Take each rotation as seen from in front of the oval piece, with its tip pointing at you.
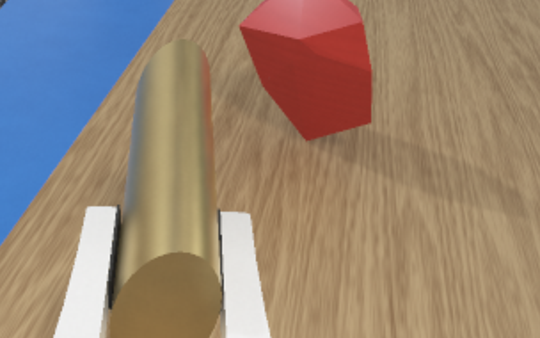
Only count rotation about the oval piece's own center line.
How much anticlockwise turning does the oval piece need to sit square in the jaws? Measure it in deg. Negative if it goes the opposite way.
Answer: -13.8
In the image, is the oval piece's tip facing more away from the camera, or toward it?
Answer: away
